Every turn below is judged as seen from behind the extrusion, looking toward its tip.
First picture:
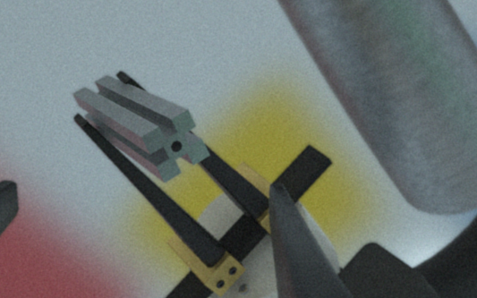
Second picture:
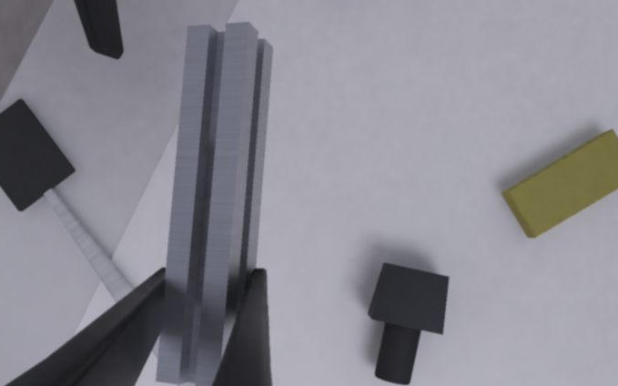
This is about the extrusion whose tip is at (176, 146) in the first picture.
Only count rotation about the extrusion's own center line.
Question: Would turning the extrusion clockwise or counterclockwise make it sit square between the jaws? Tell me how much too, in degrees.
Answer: 18° clockwise

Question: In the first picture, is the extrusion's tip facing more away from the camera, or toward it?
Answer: Toward
